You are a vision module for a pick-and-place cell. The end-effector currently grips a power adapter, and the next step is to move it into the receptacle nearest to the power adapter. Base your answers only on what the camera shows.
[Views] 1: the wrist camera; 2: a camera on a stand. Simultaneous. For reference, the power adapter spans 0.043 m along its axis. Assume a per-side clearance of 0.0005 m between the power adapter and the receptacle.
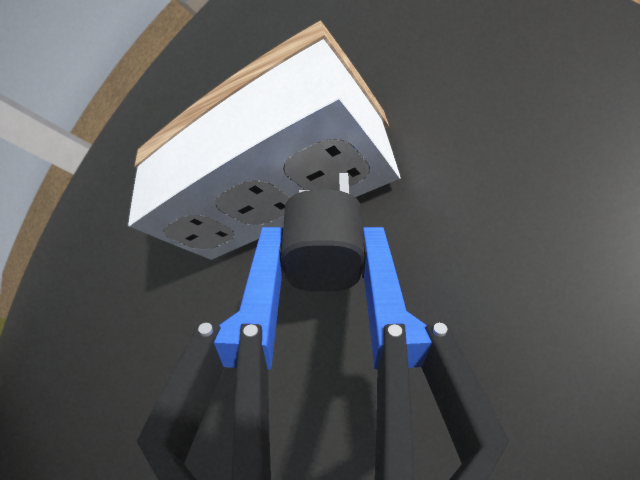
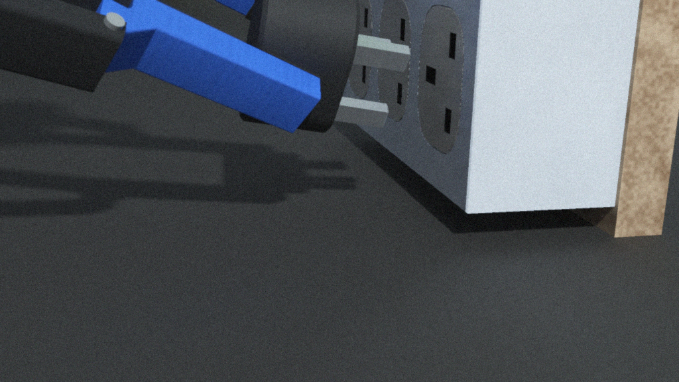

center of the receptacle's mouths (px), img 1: (327, 169)
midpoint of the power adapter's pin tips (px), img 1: (322, 191)
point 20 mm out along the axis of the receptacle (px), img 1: (333, 202)
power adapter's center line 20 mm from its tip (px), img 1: (322, 225)
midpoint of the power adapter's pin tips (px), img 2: (393, 68)
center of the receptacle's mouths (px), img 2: (438, 78)
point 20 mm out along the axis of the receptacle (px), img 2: (375, 79)
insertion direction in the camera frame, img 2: [0.97, -0.04, 0.23]
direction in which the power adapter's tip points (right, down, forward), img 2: [0.97, 0.13, 0.21]
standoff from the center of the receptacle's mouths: 13.5 mm
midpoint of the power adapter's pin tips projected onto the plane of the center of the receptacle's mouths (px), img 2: (435, 68)
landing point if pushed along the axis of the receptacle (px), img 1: (319, 170)
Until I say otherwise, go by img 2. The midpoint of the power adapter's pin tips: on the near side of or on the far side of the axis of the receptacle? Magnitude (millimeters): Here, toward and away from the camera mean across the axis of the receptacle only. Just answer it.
3.1 mm to the far side
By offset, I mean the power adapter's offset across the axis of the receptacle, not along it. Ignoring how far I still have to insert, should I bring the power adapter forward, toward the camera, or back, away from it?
I should bring it forward.
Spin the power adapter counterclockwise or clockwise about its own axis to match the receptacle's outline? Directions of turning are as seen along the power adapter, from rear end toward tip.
counterclockwise
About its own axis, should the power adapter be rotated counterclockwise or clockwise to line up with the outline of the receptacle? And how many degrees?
31° counterclockwise
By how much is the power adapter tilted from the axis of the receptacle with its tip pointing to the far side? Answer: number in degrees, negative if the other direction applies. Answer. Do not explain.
-2
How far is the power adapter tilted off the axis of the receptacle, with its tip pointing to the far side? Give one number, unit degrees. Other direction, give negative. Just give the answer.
-2
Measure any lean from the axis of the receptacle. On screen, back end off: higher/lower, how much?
Higher, 9°
